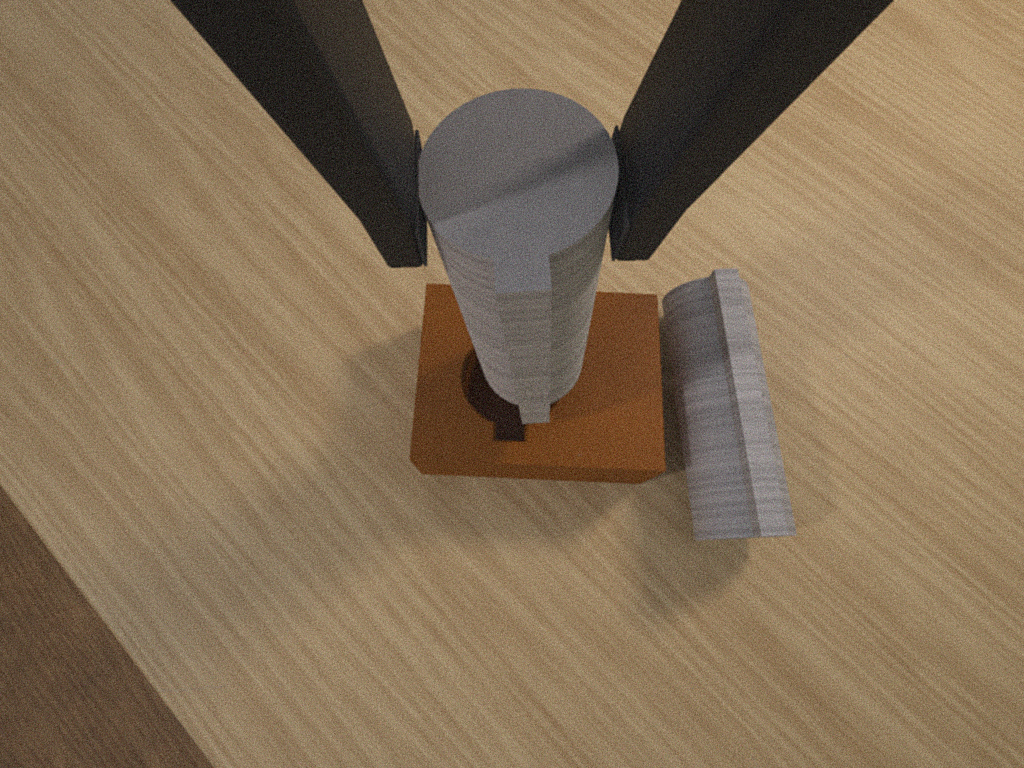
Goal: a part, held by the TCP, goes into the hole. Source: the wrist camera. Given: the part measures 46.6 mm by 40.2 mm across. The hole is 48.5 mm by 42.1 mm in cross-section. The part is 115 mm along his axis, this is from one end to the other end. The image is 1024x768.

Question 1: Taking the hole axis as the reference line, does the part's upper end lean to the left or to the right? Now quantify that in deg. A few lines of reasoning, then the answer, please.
Tip at (532, 358)
50 mm back along its center line: (527, 305)
If it were straight, that would be at (542, 302)
The difference has a component of 14.3 px to the left
At about 3.21 px/mm, that's 14.3 / 3.21 = 4.5 mm
Its upper end leans asin(4.5 / 50) = 5° that way, so its tip points to the right
Answer: left, 5°

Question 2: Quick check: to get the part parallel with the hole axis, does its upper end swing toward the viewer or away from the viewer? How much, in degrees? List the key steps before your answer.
Tip at (532, 358)
50 mm back along its center line: (527, 305)
If it were straight, that would be at (542, 302)
The difference has a component of 4.8 px toward the viewer
At about 2.91 px/mm, that's 4.8 / 2.91 = 1.6 mm
Its upper end leans asin(1.6 / 50) = 2° that way, so its tip points away from the viewer
Answer: away, 2°

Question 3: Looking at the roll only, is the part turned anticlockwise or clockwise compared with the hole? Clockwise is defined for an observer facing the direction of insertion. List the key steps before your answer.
Across its tip, its midline runs from (482, 361) to (582, 354)
Matched to the hole, that would run from (482, 357) to (582, 358)
So it's rolled about 5° anticlockwise
Answer: anticlockwise

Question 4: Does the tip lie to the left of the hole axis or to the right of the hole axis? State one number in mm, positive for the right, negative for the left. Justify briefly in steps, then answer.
Tip at (532, 358), hole at (512, 376)
Gap along the axis ≈ 14.9 mm
Pushed straight in, it lands at (529, 370)
Its miss has a component of 16.0 px to the right
Scale that way ≈ 2.36 px/mm
Offset = 16.0 / 2.36 = 6.8 mm
Answer: 6.8

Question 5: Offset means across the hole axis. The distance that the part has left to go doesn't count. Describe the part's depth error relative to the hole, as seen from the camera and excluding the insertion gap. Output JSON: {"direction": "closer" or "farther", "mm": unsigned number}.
{"direction": "farther", "mm": 4.0}

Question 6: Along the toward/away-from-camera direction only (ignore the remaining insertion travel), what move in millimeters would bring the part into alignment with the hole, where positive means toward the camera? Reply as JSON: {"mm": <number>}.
{"mm": 4.0}
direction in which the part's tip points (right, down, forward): [0.07, 0.28, 0.96]
